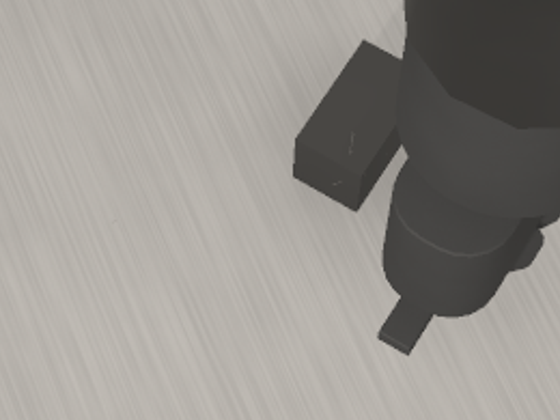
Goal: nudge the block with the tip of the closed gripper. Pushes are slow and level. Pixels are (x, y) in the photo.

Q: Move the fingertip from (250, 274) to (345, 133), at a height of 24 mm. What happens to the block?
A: It slides along with almost no turn.
